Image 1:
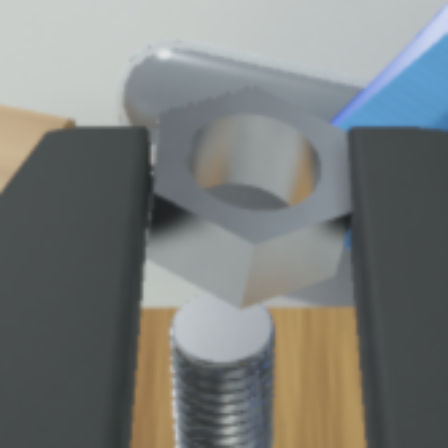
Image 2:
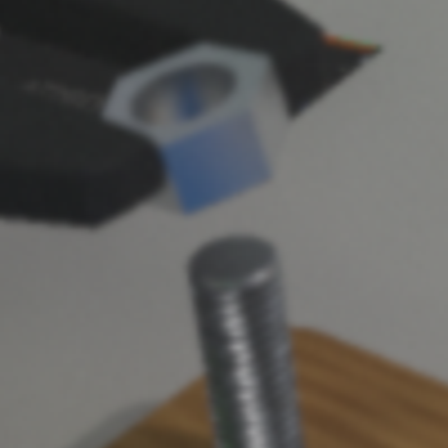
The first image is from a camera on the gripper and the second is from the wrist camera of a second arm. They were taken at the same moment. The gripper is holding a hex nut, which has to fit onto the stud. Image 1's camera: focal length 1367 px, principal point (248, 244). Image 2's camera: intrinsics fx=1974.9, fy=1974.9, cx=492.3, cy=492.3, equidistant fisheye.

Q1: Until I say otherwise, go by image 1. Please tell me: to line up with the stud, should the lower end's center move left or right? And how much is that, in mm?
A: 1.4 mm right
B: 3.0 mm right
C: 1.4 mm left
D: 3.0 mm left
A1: C
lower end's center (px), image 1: (240, 229)
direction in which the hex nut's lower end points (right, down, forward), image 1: [-0.14, 0.66, 0.74]
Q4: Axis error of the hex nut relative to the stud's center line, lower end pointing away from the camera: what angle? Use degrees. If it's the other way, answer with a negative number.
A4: 5
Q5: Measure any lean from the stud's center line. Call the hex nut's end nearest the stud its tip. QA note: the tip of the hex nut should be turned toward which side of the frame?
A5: Right
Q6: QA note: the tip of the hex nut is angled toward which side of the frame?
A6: Left
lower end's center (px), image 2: (207, 164)
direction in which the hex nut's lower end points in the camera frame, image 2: [0.20, 0.72, 0.67]
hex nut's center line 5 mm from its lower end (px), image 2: (189, 112)
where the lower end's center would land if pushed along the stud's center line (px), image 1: (241, 325)
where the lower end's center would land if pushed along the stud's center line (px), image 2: (221, 265)
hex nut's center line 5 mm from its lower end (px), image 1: (250, 180)
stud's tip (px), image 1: (222, 325)
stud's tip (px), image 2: (232, 258)
